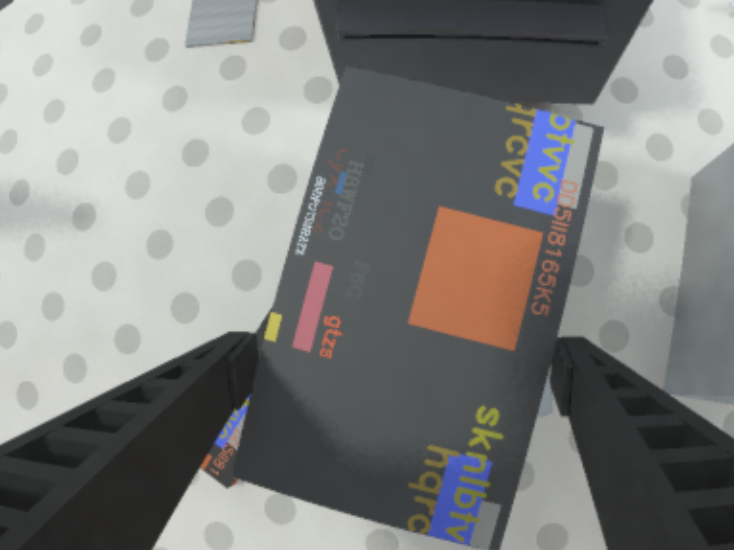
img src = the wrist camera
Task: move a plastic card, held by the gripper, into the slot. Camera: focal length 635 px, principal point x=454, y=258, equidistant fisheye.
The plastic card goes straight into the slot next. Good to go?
No. Tilt the plastic card's rear end 14° right and 3° towards the camera, pivoting on its tip. Move the plastic card 2.0 mm away from the camera. Then slide it straight in.
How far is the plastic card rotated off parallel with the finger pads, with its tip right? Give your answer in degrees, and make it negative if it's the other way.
14
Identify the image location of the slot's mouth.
x=472, y=37
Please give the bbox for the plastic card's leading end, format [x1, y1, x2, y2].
[352, 66, 598, 126]
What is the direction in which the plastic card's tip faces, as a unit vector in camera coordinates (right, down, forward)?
[0.25, -0.96, 0.12]
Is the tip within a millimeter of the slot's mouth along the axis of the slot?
no
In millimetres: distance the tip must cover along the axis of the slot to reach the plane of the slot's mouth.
14.4 mm
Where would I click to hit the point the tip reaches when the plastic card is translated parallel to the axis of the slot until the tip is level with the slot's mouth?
x=473, y=32
